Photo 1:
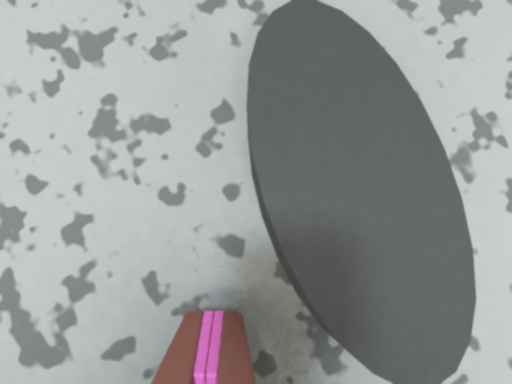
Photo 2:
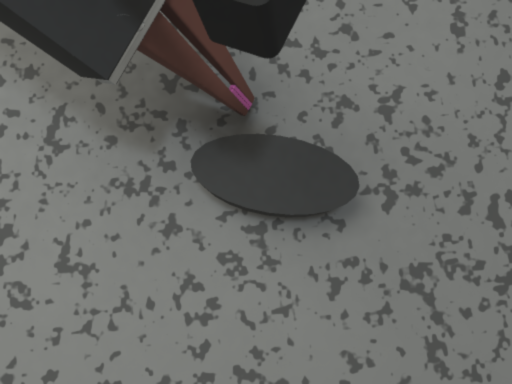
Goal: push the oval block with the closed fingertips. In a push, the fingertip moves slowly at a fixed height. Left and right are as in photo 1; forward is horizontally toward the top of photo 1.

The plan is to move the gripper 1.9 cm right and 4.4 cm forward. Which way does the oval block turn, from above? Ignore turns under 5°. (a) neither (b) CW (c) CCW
b

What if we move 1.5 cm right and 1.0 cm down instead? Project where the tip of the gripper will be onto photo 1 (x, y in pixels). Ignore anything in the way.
(270, 311)

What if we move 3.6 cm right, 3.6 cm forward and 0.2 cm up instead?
(344, 182)
